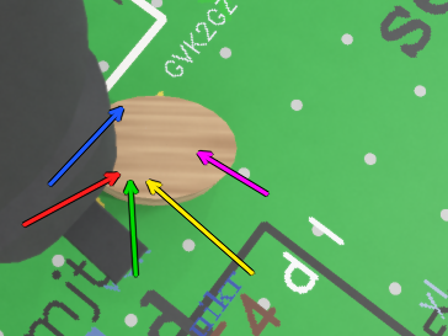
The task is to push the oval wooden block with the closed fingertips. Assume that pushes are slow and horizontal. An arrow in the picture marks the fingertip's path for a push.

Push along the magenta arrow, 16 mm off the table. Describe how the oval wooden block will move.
It slides, and turns counterclockwise by about 10° (seen from above).
